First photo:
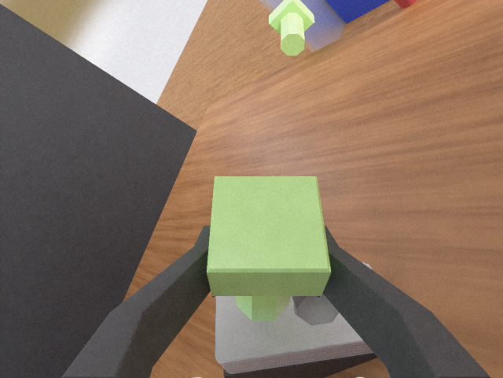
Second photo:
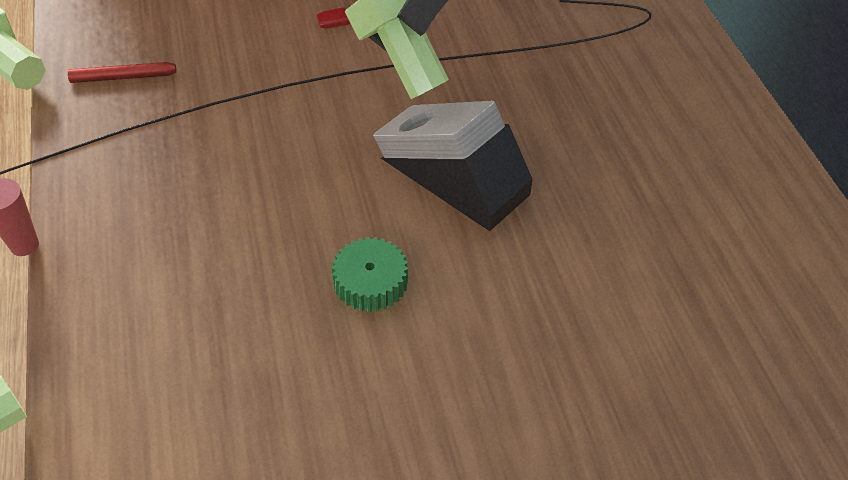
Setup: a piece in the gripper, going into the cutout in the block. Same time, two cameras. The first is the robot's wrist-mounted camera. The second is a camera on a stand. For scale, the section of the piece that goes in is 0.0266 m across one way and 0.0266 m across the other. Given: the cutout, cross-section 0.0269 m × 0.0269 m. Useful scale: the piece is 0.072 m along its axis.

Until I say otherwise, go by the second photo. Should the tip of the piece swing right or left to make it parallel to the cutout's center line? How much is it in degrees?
Left, 1°

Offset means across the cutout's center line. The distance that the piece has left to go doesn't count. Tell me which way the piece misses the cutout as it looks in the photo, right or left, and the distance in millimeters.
Right, 17.4 millimeters

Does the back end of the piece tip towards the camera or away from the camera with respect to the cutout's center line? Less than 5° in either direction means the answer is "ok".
Away

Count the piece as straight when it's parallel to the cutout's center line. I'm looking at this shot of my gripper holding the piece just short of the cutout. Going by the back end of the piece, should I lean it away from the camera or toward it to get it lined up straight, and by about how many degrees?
Toward the camera, 15°

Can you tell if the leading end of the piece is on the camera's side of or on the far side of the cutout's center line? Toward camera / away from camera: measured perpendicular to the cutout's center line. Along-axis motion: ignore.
Camera's side
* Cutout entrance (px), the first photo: [317, 300]
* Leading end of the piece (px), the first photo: [262, 294]
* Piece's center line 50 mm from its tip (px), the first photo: [265, 248]
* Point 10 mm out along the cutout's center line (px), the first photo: [315, 291]
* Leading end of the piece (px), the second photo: [429, 89]
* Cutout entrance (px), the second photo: [416, 121]
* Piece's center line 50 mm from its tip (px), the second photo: [395, 21]
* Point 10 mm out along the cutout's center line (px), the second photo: [410, 108]
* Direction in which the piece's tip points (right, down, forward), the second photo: [0.45, 0.88, 0.15]
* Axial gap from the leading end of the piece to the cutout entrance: 22.3 mm
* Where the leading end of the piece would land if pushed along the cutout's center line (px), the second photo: [443, 118]
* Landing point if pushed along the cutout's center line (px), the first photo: [271, 313]
